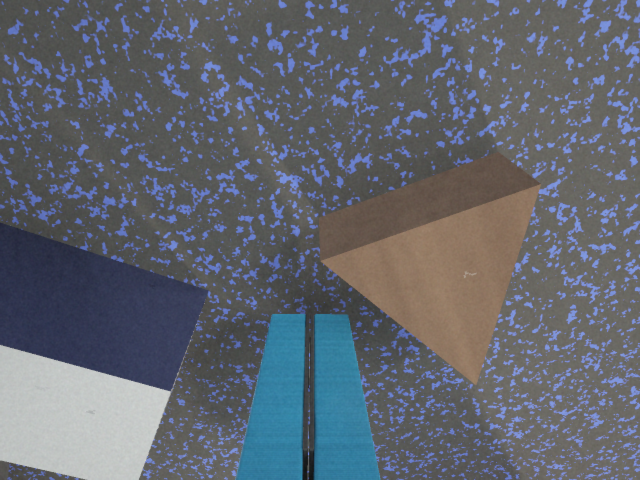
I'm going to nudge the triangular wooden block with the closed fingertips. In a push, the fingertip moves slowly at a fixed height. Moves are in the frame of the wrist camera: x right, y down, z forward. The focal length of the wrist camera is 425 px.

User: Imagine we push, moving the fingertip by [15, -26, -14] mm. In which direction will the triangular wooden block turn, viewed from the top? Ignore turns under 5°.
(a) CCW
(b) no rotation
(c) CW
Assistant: c
